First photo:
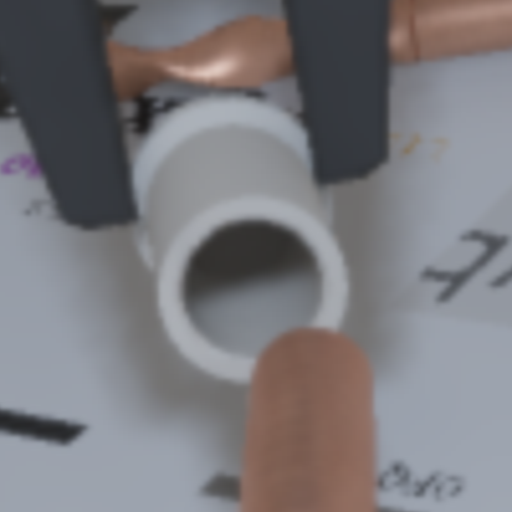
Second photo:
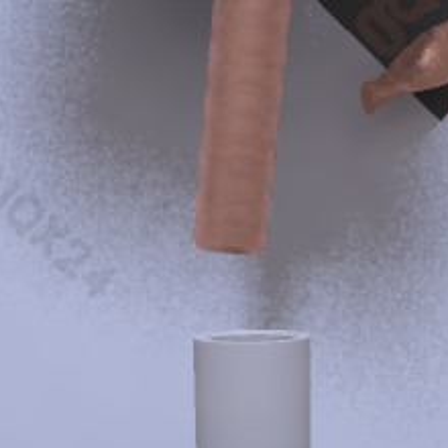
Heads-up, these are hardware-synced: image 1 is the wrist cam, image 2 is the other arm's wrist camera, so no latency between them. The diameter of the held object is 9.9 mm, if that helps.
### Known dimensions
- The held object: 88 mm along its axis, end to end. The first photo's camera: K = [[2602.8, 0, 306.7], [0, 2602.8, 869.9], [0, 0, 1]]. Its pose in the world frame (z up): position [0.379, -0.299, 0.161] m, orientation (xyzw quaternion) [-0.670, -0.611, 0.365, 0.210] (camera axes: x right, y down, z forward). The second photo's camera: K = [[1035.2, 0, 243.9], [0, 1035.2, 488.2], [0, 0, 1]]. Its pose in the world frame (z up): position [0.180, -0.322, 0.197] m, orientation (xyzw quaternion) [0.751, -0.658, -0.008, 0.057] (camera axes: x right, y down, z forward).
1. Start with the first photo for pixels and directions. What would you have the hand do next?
Swing the held object's back end 6.6 degrees to the right, pivoting on its leading end. Shift the held object 2.6 mm to the left and 4.9 mm nearer to the camera. Then push it straight in.
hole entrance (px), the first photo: (253, 291)
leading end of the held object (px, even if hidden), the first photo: (312, 381)
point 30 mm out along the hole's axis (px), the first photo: (288, 420)
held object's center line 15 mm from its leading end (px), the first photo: (309, 453)
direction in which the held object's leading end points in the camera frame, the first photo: [0.01, -0.52, 0.86]
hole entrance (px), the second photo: (251, 336)
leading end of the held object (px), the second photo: (228, 252)
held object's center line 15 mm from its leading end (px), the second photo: (239, 134)
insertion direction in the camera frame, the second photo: [0.01, 0.97, 0.26]
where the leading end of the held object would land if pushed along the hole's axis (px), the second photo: (230, 332)
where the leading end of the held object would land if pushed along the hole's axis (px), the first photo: (299, 337)

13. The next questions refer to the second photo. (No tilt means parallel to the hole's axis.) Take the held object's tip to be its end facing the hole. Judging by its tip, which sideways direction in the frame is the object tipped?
Left

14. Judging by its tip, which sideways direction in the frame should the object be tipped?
Right
